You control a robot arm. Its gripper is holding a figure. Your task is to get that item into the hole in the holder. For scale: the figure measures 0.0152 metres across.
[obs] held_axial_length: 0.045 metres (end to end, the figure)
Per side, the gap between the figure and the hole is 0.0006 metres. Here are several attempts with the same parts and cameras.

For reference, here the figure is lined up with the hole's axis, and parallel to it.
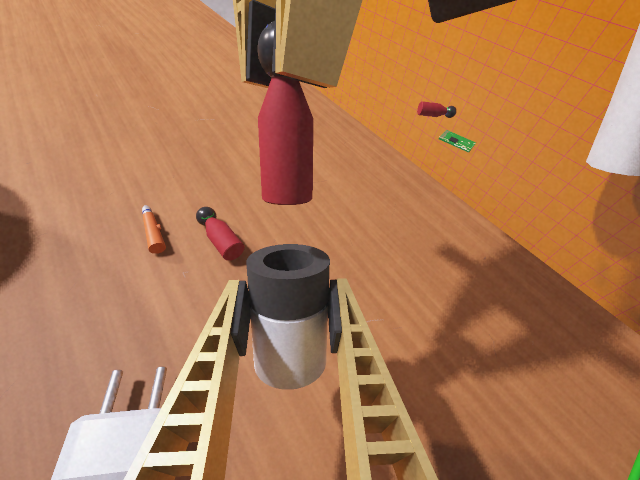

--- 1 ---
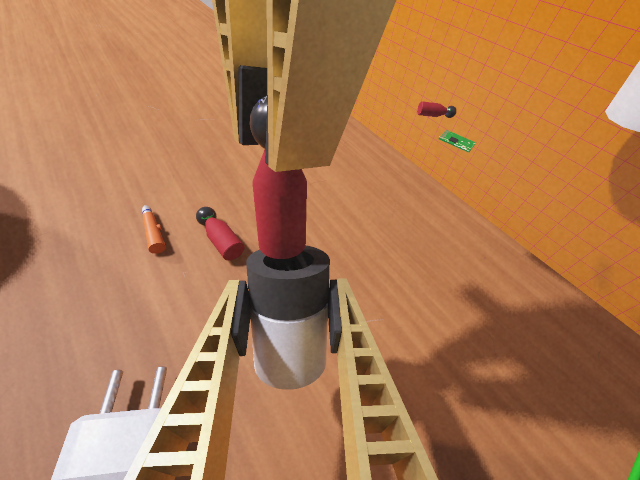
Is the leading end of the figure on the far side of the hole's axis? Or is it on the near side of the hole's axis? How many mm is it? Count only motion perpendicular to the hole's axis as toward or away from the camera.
far side, 2.1 mm

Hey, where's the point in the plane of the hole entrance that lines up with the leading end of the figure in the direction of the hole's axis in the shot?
x=282, y=256

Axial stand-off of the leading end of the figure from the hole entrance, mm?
4.3 mm
